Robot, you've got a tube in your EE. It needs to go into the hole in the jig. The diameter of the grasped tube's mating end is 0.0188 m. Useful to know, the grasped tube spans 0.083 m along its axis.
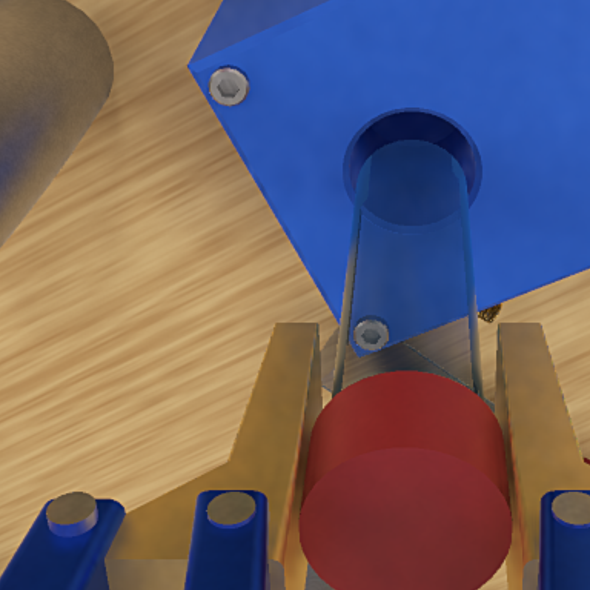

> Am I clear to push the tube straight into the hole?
Yes. It's lined up and straight, so guide it straight in.
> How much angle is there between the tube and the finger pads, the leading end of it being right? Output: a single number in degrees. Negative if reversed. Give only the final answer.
0
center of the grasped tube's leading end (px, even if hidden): [411, 187]
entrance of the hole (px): [412, 172]
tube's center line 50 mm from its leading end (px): [408, 355]
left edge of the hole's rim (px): [348, 171]
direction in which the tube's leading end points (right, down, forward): [0.00, -0.46, 0.89]
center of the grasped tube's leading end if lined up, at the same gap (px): [411, 190]
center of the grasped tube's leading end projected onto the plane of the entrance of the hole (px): [412, 170]
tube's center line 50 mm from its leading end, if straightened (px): [407, 355]
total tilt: 0 deg
